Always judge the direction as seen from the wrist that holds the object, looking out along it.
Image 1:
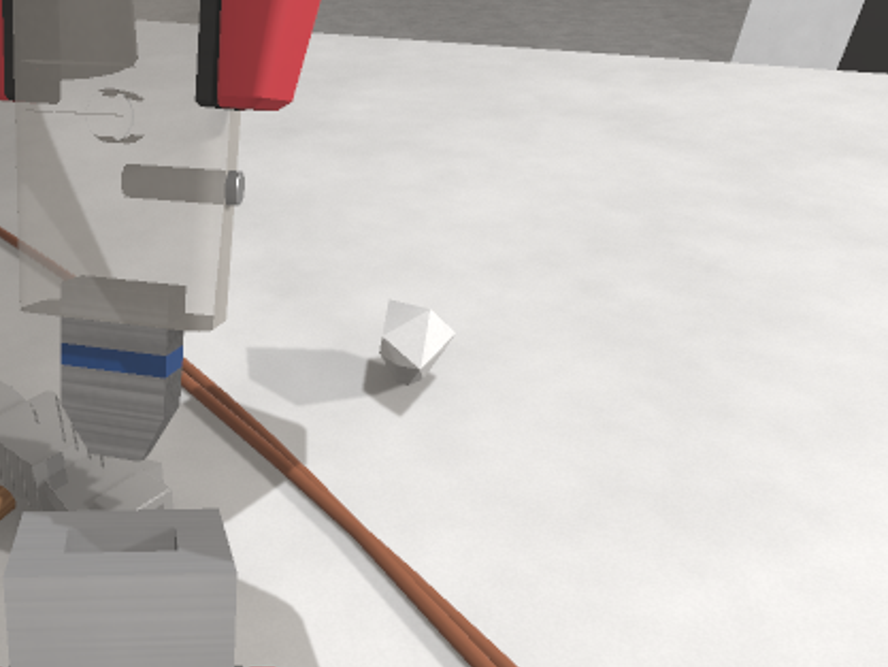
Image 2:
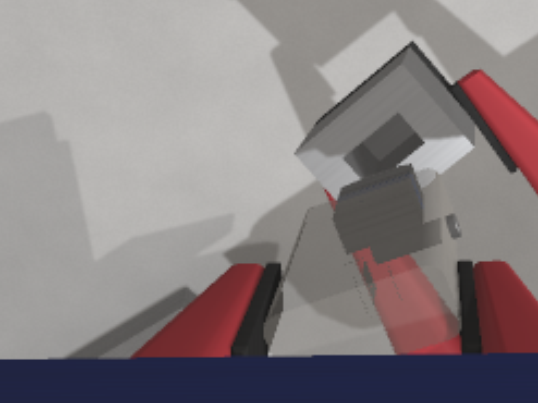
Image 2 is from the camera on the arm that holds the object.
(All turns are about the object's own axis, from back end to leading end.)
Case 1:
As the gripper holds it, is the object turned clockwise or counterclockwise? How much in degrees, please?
counterclockwise, 19°
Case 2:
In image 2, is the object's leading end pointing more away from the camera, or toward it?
away
